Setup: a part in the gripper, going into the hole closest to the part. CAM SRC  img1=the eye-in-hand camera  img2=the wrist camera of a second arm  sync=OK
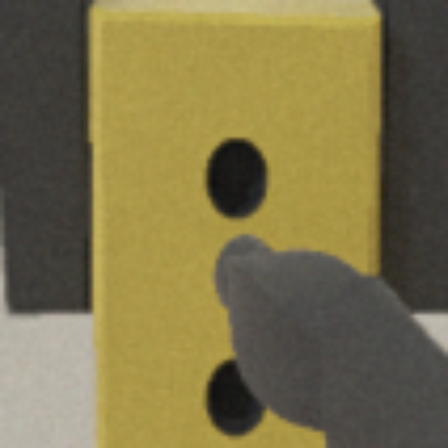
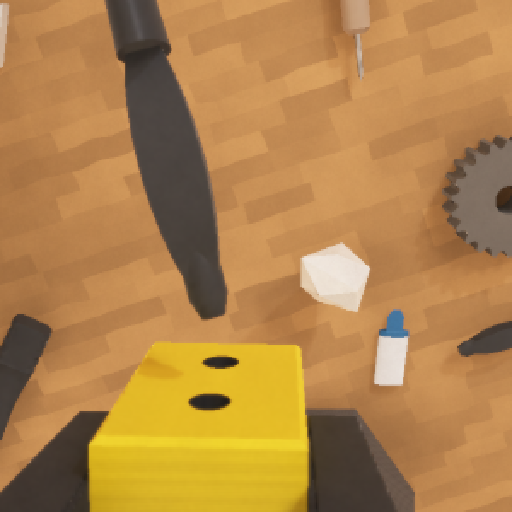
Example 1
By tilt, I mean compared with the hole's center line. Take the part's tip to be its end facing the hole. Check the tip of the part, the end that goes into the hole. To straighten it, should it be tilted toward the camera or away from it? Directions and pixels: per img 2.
Away from it

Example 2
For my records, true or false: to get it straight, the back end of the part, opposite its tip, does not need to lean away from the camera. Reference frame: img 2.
True

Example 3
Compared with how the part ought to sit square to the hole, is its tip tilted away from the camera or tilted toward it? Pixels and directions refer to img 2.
Toward it

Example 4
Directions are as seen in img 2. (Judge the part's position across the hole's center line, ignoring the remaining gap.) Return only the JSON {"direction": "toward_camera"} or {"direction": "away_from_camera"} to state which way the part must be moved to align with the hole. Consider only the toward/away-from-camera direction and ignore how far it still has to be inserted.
{"direction": "toward_camera"}

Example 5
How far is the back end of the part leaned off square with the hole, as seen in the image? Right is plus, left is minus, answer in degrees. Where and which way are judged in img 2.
-15°

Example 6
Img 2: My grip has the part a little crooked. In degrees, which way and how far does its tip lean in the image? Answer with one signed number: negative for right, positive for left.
-15°

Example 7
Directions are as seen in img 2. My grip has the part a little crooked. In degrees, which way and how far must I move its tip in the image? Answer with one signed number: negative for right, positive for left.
15°
